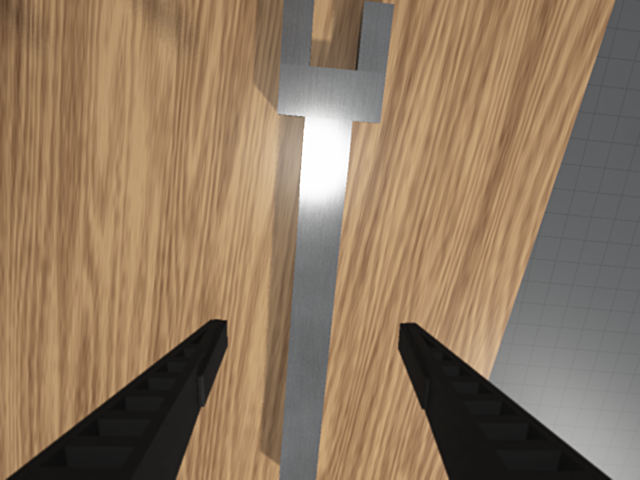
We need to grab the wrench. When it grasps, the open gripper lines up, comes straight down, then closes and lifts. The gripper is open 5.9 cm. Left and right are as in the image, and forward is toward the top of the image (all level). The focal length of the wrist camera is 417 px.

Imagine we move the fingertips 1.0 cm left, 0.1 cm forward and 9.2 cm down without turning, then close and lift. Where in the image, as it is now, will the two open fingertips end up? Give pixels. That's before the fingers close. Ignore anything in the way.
(241, 252) and (346, 254)

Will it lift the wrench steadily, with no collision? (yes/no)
yes
